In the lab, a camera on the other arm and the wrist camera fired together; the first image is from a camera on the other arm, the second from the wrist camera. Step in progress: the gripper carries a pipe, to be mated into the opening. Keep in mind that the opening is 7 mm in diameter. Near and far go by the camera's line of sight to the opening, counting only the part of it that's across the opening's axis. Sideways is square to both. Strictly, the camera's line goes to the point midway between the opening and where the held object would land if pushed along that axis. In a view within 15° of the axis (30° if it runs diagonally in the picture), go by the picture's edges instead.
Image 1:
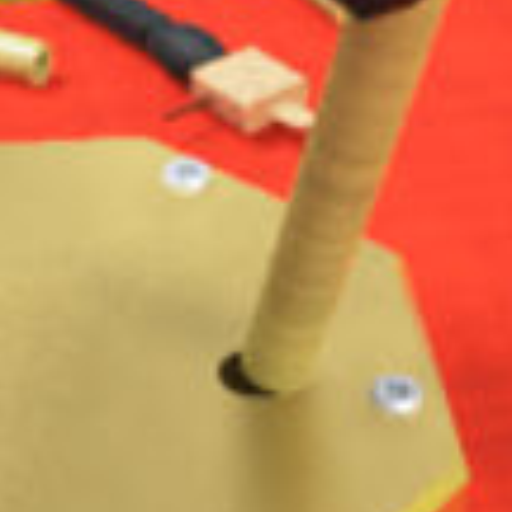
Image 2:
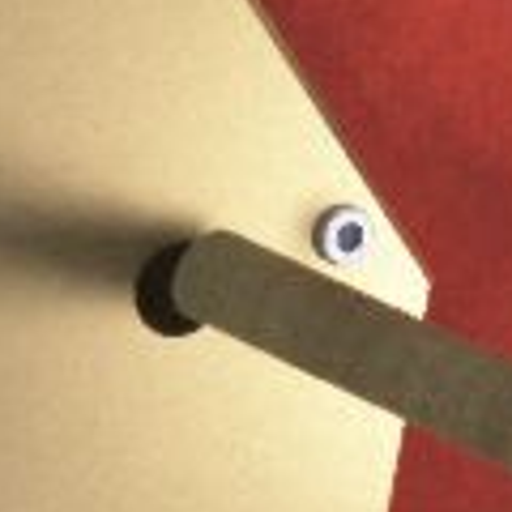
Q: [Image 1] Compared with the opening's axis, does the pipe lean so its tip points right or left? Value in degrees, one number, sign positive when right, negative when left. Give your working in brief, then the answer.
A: Tip at (278, 360)
30 mm back along its center line: (347, 151)
If it were straight, that would be at (293, 80)
The difference has a component of 56.6 px right
At about 12.38 px/mm, that's 56.6 / 12.38 = 4.6 mm
Its tail end leans asin(4.6 / 30) = 9° that way, so its tip points left
Answer: -9
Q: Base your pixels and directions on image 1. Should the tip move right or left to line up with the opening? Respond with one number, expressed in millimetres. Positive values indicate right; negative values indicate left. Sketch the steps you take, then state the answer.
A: Tip at (278, 360), opening at (255, 373)
Gap along the axis ≈ 1.2 mm
Pushed straight in, it lands at (277, 371)
Its miss has a component of 21.5 px right
Scale that way ≈ 10.96 px/mm
Offset = 21.5 / 10.96 = 2.0 mm
Answer: -2.0
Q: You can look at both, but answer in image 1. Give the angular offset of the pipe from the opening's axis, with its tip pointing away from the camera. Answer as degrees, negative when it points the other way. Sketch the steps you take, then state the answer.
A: If it were straight, the pipe would be seen about 51° from end-on
It's seen about 36° from end-on
Its tail end leans 51 - 36 = 15° closer to the camera, so its tip points farther from the camera
Answer: 15
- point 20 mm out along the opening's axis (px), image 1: (264, 193)
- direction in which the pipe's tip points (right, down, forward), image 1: [-0.18, 0.52, 0.84]
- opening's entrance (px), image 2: (180, 289)
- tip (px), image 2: (210, 273)
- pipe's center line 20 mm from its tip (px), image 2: (427, 376)
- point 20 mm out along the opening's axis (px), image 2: (341, 358)
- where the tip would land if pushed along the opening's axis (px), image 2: (201, 269)
